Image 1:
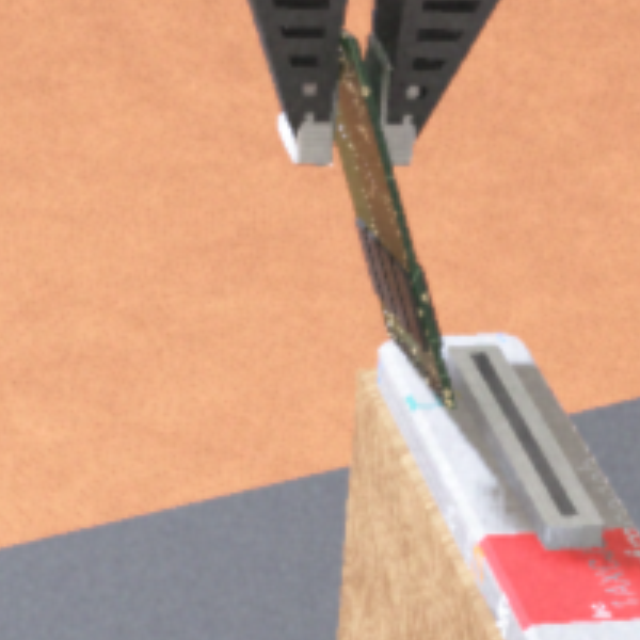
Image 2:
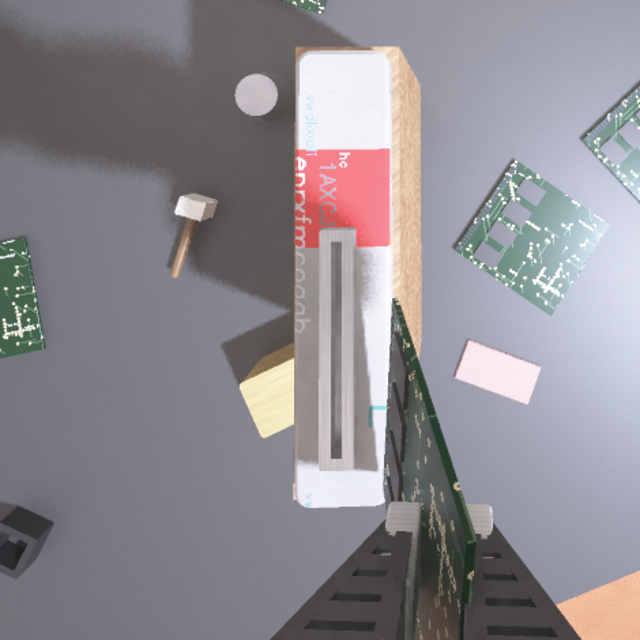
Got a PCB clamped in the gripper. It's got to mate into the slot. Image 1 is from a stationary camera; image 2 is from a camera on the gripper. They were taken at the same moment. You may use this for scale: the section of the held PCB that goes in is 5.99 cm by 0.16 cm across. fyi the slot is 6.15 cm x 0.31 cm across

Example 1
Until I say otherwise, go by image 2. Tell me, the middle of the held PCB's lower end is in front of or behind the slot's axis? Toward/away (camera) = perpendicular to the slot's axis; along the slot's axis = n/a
Behind

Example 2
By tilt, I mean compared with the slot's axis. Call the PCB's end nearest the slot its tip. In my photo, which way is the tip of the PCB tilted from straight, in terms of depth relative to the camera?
Toward the camera

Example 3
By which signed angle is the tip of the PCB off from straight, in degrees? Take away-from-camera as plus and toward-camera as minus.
-9°

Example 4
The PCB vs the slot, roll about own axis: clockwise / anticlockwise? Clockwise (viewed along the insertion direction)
Clockwise

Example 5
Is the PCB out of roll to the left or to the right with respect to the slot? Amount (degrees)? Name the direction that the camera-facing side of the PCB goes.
Right, 2°

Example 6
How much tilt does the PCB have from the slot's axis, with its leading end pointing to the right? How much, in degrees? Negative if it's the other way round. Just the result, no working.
-20

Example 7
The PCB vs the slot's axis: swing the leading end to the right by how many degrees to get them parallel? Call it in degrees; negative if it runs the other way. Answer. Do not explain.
20

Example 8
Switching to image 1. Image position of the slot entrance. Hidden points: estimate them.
[521, 430]

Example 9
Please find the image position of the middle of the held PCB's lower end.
[420, 370]

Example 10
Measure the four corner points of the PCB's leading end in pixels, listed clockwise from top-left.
[388, 337], [397, 334], [456, 406], [447, 409]

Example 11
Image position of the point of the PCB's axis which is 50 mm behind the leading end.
[347, 98]

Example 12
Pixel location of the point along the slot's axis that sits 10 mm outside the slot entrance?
[526, 379]

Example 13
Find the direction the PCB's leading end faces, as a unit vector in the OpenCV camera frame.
[0.27, 0.93, 0.23]

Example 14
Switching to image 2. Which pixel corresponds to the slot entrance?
[336, 349]

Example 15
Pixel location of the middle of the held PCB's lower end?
[389, 396]

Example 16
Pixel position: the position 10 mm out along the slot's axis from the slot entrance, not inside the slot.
[328, 365]

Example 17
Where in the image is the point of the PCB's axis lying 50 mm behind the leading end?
[434, 595]

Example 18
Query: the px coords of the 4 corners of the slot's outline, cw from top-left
[330, 241], [341, 241], [341, 458], [330, 459]

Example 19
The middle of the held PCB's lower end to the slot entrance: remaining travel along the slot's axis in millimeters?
7.5 mm

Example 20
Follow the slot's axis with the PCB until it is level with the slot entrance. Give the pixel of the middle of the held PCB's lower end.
[392, 383]

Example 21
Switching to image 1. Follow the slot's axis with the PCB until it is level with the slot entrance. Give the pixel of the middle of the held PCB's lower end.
[417, 408]

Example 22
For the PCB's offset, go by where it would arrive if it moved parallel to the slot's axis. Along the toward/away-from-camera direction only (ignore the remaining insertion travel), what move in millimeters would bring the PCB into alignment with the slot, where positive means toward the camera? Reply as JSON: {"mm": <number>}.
{"mm": 4.8}

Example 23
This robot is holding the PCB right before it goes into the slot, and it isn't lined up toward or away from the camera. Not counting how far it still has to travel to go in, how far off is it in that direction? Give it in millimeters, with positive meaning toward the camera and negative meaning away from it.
-4.8 mm
